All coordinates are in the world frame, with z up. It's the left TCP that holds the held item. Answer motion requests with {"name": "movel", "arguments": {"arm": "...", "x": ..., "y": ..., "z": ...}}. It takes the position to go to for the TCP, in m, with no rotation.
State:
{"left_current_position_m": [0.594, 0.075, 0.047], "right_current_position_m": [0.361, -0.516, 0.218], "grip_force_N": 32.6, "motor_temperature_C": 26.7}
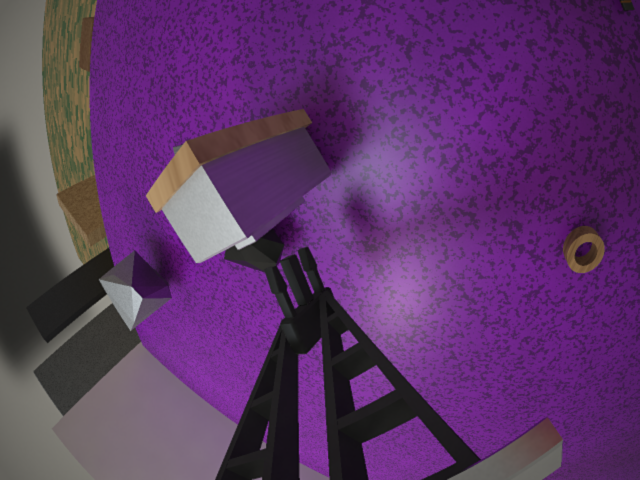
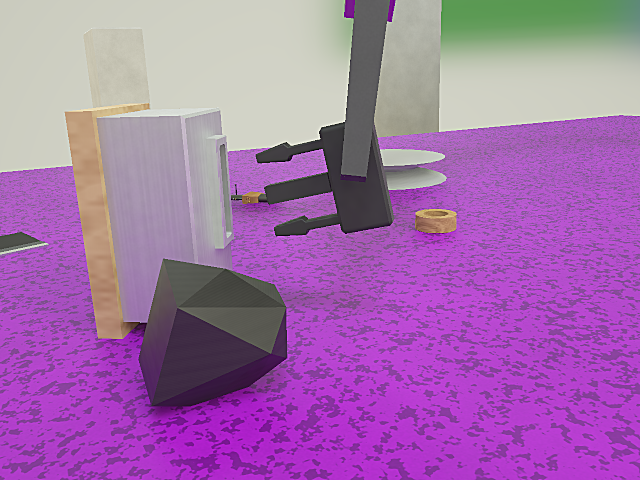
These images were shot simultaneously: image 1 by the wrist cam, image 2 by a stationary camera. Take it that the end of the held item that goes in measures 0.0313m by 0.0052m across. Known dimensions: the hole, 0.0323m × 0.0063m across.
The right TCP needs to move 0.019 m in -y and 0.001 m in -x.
{"name": "movel", "arguments": {"arm": "right", "x": 0.360, "y": -0.535, "z": 0.218}}
